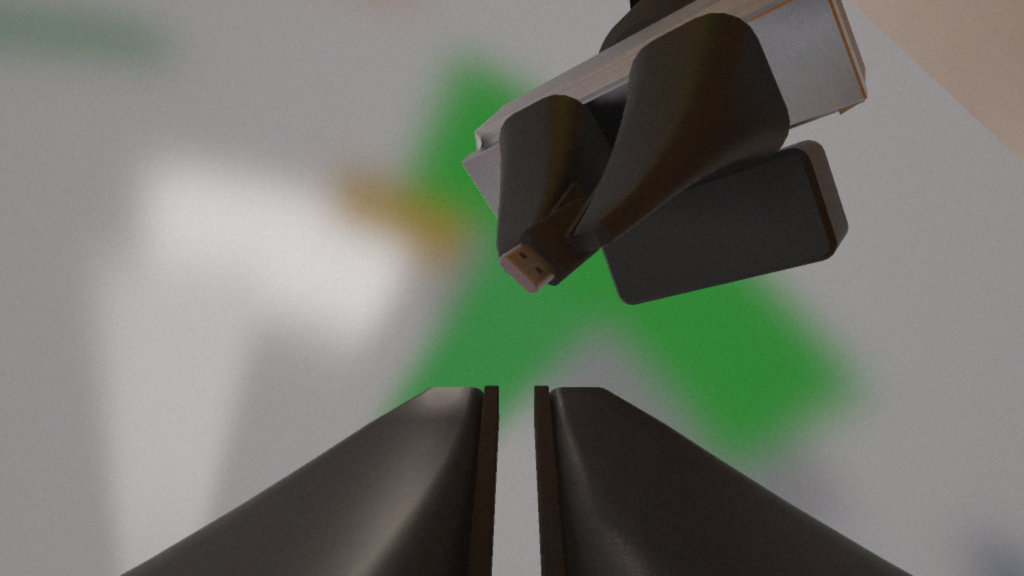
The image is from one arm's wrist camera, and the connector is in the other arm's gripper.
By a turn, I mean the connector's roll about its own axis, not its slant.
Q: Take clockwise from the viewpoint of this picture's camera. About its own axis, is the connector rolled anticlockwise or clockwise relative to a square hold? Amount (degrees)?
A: anticlockwise, 28°
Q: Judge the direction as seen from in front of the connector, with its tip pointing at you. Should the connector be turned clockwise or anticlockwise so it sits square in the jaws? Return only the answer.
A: clockwise
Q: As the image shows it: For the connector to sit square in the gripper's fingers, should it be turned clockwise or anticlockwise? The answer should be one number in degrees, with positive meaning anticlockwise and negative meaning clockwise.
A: -28
